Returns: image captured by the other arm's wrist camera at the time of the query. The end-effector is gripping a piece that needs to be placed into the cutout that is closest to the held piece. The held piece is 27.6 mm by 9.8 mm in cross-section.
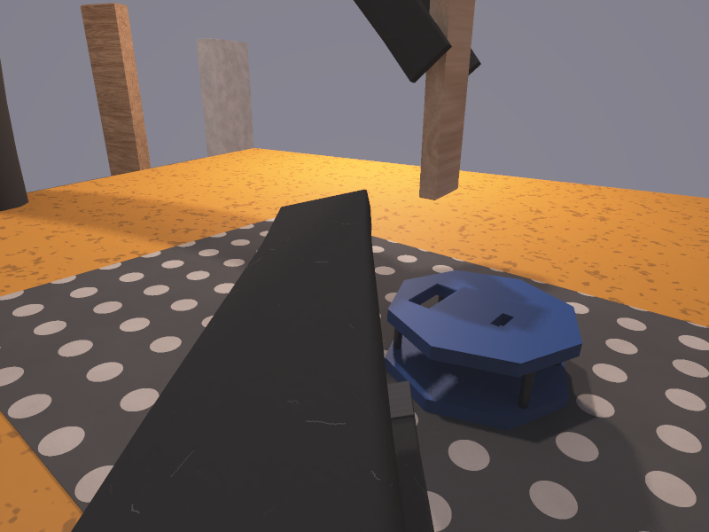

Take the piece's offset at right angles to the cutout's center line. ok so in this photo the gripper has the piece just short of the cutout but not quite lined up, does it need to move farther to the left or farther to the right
farther to the right
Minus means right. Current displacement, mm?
2.5 mm
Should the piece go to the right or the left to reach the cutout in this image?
The right
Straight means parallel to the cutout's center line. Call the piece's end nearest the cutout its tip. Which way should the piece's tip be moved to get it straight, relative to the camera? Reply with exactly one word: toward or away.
toward
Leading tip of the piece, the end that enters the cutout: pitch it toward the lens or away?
Toward the lens
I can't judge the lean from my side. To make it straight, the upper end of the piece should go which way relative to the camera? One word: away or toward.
away
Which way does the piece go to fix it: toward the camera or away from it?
Toward the camera, 6.9 mm.
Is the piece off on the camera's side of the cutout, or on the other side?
the other side
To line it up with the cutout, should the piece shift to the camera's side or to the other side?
the camera's side
